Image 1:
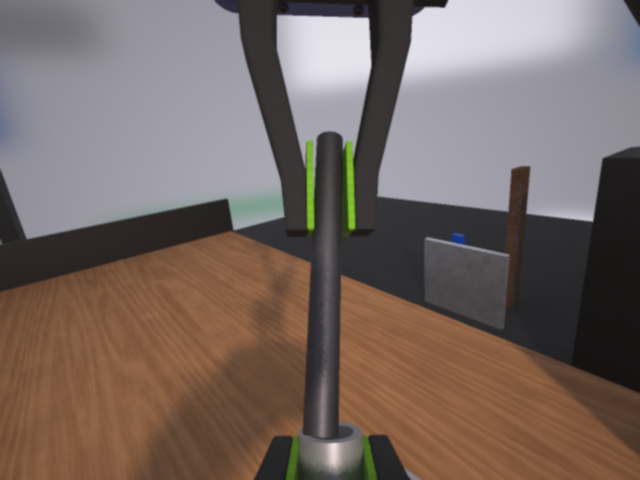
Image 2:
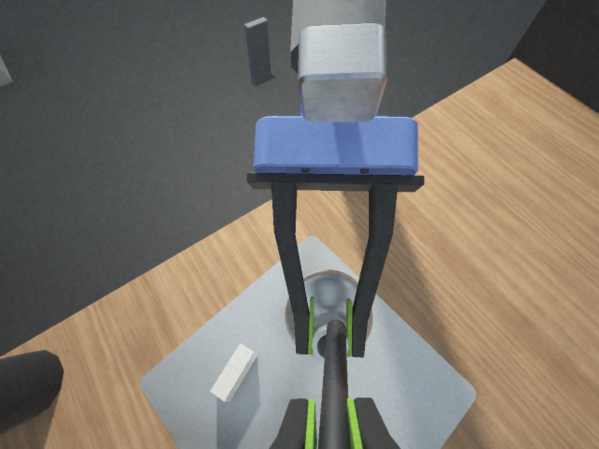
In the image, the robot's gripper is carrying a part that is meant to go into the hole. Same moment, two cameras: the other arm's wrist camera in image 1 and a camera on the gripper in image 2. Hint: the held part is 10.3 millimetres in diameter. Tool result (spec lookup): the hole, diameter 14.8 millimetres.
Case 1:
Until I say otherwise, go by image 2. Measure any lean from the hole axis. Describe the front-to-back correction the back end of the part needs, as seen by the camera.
Leaning toward the camera
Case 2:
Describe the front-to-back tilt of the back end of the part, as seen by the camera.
Leaning away from the camera
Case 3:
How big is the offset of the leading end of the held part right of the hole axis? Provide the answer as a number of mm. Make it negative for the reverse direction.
+4.2
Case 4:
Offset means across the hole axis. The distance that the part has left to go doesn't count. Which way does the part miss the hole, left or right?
right
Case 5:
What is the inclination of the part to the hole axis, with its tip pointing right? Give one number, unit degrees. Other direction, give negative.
+4
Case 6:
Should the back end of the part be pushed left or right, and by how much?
Right, 4°
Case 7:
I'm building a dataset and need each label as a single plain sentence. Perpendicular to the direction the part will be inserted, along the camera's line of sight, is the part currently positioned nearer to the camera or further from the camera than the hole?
It is positioned nearer to the camera.
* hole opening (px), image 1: (330, 431)
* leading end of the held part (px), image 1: (320, 434)
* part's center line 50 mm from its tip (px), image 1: (325, 265)
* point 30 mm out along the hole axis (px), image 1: (328, 333)
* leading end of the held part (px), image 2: (336, 328)
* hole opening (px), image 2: (330, 347)
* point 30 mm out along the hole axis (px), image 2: (332, 373)
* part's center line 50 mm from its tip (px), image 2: (335, 393)
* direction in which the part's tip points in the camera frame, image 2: [0.12, -0.20, 0.97]
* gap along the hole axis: 3.1 mm
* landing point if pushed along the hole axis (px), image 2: (335, 326)
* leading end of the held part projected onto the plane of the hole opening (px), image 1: (320, 446)
